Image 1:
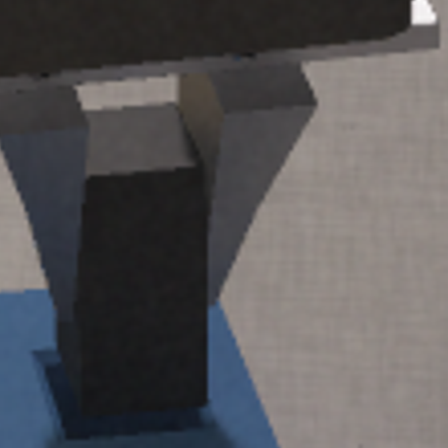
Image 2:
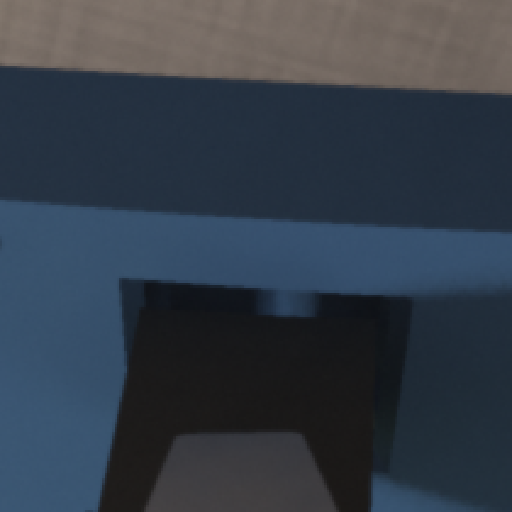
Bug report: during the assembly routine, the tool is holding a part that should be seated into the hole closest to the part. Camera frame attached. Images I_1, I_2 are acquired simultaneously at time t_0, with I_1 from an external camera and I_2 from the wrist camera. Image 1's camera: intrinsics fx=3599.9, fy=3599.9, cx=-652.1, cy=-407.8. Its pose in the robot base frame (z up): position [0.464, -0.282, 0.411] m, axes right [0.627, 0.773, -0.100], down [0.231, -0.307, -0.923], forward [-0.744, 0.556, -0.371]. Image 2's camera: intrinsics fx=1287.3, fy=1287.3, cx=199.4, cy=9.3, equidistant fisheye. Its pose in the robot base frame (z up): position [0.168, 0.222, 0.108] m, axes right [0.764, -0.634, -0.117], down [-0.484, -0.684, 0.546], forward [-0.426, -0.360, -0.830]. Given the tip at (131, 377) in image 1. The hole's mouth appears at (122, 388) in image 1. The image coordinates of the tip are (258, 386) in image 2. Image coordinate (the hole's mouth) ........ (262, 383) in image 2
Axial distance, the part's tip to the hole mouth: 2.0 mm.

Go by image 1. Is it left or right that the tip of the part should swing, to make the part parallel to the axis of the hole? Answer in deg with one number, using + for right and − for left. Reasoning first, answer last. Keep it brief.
Tip at (131, 377)
30 mm back along its center line: (128, 235)
If it were straight, that would be at (128, 235)
The difference has a component of 0.5 px right
At about 5.73 px/mm, that's 0.5 / 5.73 = 0.1 mm
Its rear end leans asin(0.1 / 30) = 0° that way
Answer: 0
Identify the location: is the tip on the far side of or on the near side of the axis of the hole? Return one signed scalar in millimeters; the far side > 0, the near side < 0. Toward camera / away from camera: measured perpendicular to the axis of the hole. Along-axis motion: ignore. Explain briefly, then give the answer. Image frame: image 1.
Image 1: tip at (131, 377), hole at (122, 388)
Image 2: tip at (258, 386), hole at (262, 383)
Let g be the gap along the axis, d the offset away from image 1's camera, and s the offset to the right in image 1
s ≈ 1.7 mm
In image 1 it looks 2.0 mm out along the axis: 0.82 g + 0.57 d = 2.0
In image 2 it looks -0.4 mm across the axis (right is positive): -0.99 d + 0.14 s = -0.4
Solving: g = 2.0 mm, d = 0.6 mm
Answer: 0.6
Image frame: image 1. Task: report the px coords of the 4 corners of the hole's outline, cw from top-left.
(42, 355), (175, 344), (205, 422), (67, 433)
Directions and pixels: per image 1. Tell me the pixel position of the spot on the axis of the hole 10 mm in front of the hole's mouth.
(120, 341)
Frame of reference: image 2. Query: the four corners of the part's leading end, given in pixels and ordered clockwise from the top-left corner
(145, 307), (371, 319), (359, 456), (158, 444)
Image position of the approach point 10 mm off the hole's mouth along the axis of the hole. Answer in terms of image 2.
(254, 459)
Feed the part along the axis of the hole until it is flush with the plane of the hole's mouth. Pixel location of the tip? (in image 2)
(259, 372)
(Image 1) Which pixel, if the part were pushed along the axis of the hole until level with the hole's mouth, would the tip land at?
(131, 386)
